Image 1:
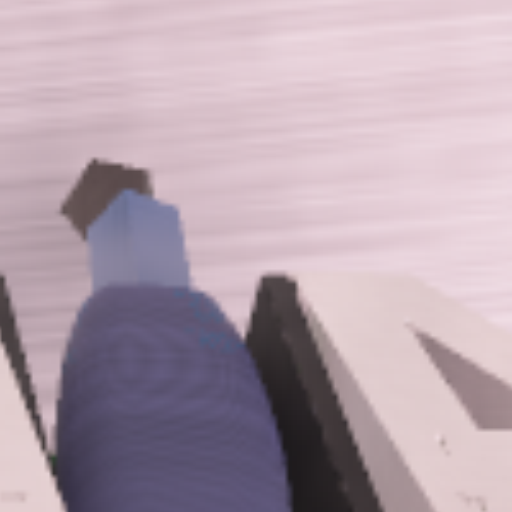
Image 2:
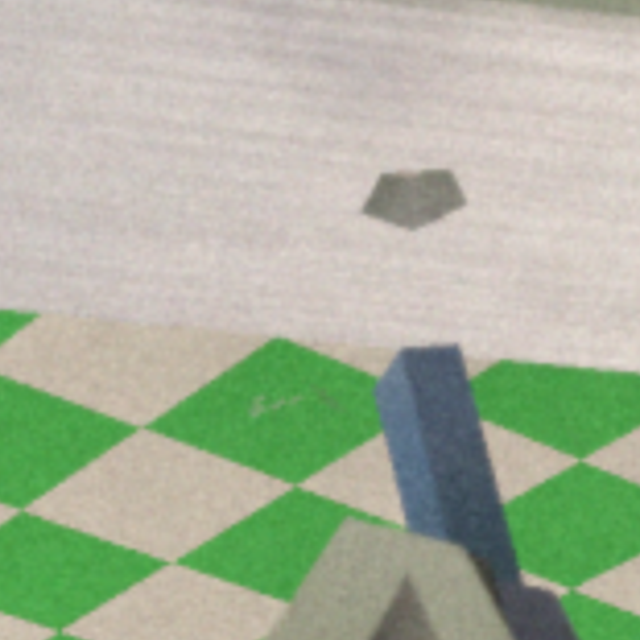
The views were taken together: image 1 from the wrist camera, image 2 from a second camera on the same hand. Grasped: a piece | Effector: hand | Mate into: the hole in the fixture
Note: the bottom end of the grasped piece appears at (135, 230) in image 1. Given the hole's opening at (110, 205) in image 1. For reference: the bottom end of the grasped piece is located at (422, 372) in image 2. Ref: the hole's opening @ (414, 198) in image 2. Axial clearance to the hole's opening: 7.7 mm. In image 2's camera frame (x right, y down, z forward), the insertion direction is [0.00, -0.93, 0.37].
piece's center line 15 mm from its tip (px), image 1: (154, 374)
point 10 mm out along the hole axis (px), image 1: (137, 241)
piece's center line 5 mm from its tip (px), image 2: (449, 477)
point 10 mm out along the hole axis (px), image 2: (431, 427)
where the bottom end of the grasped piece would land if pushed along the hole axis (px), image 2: (409, 199)
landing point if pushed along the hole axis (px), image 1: (114, 203)
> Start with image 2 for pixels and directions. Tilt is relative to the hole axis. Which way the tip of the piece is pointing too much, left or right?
It points too much to the left.
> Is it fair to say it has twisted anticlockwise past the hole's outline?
No
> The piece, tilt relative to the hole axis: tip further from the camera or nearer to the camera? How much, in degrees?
8.2 degrees further
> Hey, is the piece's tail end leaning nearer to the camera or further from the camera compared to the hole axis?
nearer
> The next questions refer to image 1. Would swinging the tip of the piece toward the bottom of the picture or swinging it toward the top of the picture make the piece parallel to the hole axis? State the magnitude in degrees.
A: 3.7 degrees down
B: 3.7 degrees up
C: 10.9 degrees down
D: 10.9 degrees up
C
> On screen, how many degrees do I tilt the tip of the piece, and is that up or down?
10.9°, down
